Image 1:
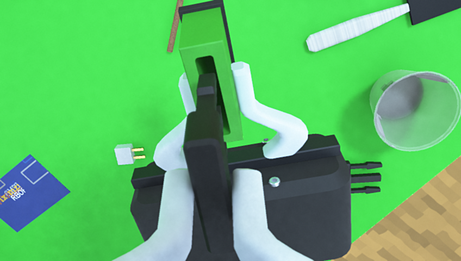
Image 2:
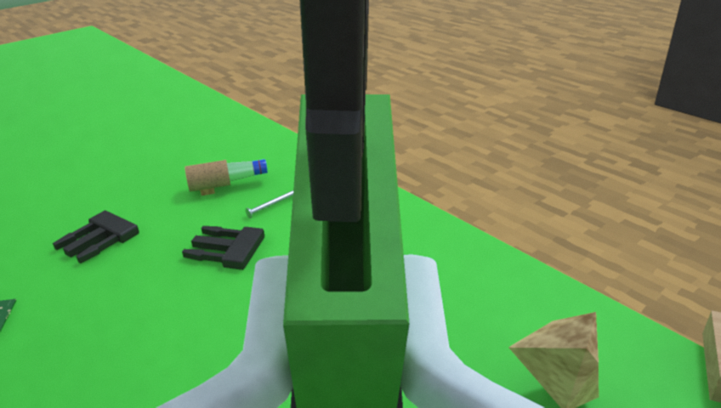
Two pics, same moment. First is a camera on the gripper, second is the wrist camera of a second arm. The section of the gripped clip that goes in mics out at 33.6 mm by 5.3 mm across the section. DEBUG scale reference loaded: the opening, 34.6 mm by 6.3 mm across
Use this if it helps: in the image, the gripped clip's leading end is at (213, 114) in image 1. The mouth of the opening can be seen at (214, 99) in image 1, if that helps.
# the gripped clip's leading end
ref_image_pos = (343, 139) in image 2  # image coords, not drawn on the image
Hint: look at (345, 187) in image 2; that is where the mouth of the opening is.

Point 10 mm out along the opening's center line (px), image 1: (214, 115)
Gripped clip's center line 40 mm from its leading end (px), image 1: (213, 194)
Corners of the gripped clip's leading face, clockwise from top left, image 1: (198, 74), (215, 72), (227, 148), (212, 150)
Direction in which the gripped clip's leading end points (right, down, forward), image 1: [-0.03, -0.54, 0.84]
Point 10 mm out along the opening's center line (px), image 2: (345, 134)
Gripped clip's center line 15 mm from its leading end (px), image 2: (342, 31)
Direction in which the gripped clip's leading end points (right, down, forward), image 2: [-0.01, 0.73, 0.68]
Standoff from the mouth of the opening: 9.2 mm
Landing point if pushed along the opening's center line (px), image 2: (343, 187)
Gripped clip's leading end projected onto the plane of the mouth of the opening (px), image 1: (213, 99)
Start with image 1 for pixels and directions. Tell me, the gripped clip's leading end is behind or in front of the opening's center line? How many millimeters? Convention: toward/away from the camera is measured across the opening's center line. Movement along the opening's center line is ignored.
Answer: 0.0 mm
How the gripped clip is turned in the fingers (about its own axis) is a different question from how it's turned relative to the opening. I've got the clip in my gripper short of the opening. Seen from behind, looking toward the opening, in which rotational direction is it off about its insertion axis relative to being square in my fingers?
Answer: Counter-clockwise
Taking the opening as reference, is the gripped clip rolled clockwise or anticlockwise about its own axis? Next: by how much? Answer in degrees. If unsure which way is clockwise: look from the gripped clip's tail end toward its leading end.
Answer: Clockwise, 3.2°
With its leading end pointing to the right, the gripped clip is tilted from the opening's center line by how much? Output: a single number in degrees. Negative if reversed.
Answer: +1.1
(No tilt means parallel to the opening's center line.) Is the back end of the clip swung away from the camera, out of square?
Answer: No
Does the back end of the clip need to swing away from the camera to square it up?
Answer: Yes
